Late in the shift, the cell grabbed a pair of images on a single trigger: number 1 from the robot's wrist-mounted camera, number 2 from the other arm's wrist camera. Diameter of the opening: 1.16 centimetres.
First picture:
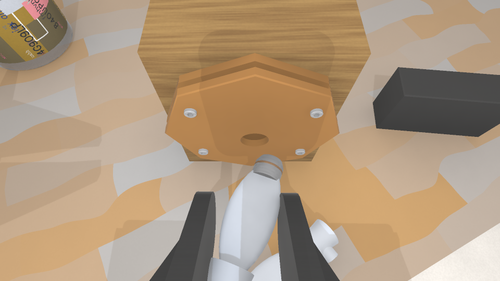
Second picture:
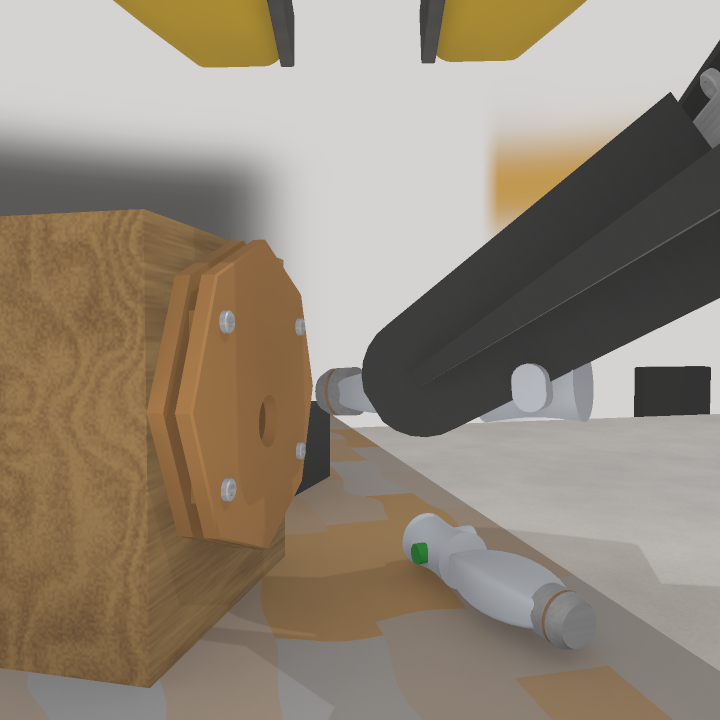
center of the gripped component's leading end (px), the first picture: (271, 160)
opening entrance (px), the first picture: (254, 140)
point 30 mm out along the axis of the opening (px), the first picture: (255, 214)
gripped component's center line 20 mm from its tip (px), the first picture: (253, 210)
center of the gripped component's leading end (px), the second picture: (326, 392)
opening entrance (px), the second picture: (268, 421)
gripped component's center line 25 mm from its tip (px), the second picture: (424, 388)
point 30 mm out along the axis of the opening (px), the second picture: (403, 425)
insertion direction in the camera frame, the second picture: [-0.98, -0.01, 0.22]
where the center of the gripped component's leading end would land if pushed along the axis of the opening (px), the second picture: (278, 391)
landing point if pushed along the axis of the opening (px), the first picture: (270, 133)
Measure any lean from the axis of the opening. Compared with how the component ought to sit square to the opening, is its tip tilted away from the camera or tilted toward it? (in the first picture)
Away from the camera
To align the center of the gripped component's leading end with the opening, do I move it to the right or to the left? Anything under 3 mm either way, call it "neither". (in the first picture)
left
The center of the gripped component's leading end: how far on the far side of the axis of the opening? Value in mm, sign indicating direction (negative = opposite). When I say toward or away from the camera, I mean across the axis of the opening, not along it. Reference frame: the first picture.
-6
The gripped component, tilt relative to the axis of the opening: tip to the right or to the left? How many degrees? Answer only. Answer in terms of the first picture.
20° right
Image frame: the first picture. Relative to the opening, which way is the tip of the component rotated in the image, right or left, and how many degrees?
Right, 20 degrees
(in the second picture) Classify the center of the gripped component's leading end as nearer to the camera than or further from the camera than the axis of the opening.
further
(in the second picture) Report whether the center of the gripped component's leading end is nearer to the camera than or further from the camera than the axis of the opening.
further
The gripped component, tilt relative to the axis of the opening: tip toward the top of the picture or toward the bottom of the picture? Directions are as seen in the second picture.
down
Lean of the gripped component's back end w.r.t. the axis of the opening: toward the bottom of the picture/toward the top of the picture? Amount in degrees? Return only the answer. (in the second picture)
2° up
